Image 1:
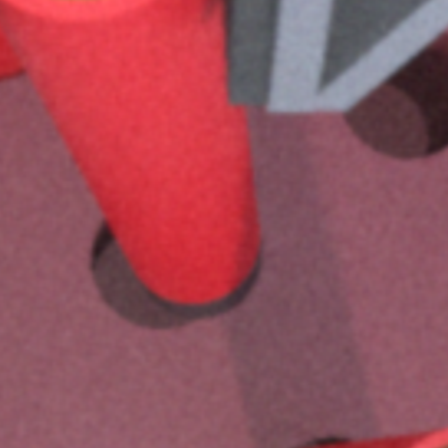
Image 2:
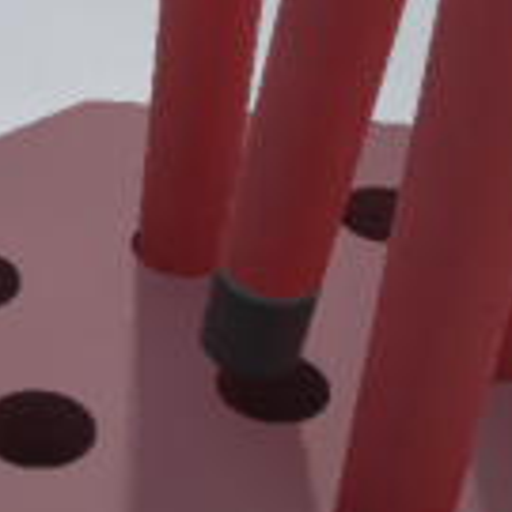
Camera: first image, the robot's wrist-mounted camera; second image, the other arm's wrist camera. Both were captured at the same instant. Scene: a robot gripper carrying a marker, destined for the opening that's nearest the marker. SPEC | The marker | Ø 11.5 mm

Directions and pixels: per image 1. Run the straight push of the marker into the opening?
No. Tilt the marker's top 5.1° to the right and 2.6° toward the bottom of the picture, pivoting on its leading end. Shift the marker 3.3 mm to the left. Then push it straight in.
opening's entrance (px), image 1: (161, 259)
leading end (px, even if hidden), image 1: (199, 257)
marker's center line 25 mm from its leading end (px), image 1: (184, 213)
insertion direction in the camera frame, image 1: [0.00, 0.05, 1.00]
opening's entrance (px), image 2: (272, 386)
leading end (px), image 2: (248, 349)
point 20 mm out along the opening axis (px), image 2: (296, 242)
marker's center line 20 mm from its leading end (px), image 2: (286, 210)
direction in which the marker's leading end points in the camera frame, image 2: [-0.11, 0.73, 0.68]
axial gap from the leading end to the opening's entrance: 4.3 mm
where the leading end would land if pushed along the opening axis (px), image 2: (244, 378)
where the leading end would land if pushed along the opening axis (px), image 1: (196, 261)
